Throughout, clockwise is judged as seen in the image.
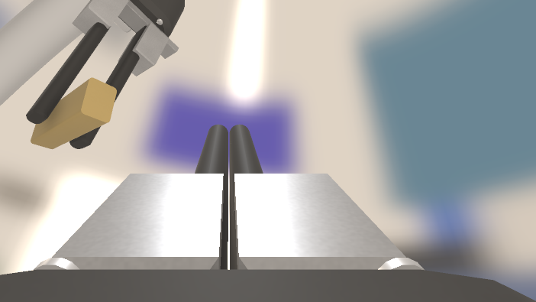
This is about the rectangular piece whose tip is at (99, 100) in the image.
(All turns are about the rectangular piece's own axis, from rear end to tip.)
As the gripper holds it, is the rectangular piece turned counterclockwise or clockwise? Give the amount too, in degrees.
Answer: counterclockwise, 15°
